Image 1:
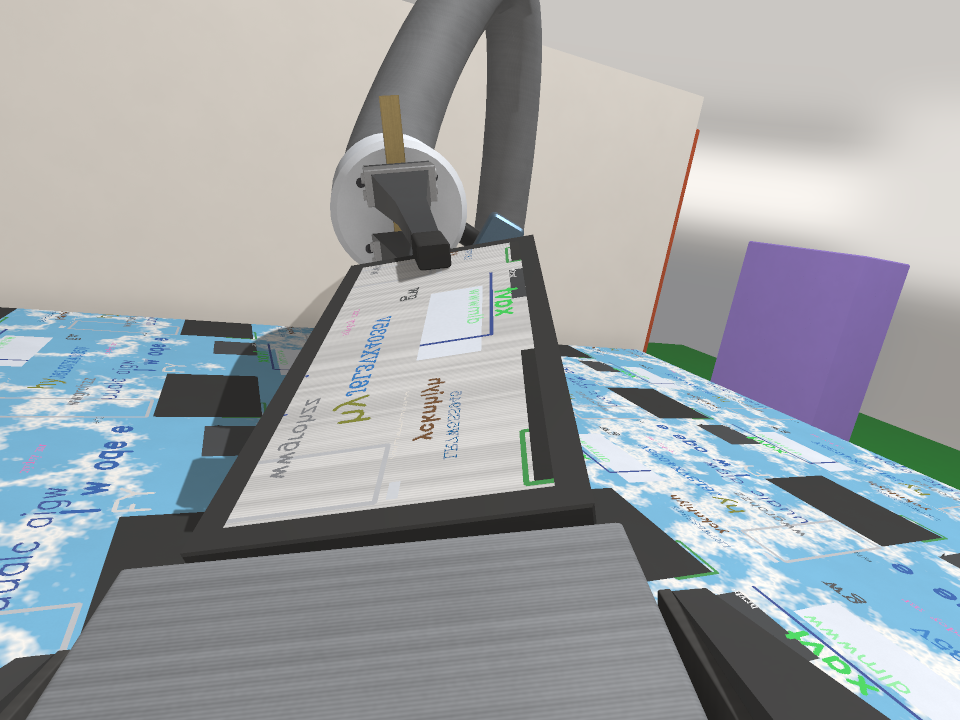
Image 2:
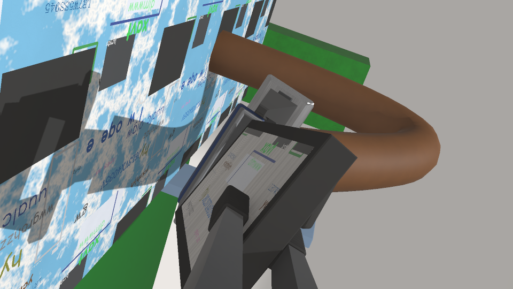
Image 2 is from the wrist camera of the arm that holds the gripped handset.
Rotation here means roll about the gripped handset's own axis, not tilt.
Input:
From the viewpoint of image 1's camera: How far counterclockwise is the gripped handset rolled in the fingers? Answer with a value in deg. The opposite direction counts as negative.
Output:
7
